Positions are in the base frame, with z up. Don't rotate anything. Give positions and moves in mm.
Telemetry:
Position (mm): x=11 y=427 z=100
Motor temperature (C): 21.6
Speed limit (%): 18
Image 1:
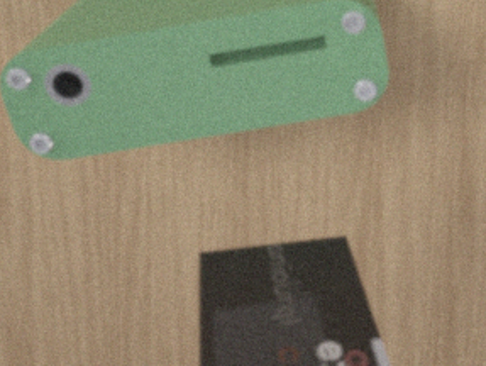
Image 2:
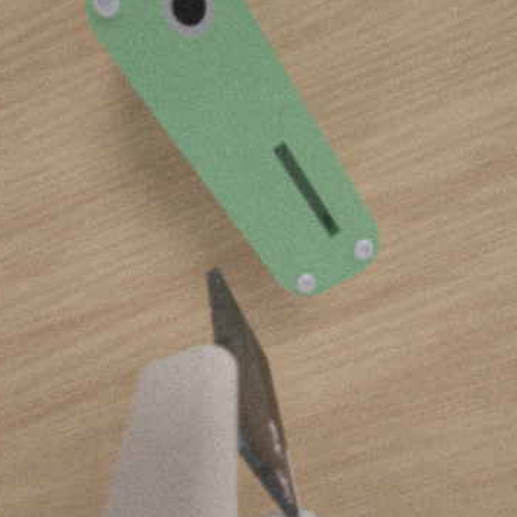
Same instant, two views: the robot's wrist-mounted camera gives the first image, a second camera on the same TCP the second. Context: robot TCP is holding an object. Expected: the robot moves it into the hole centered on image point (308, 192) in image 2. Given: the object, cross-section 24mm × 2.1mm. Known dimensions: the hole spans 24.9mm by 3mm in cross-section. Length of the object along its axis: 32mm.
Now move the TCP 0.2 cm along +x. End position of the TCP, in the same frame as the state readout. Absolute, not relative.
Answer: x=13 y=427 z=100
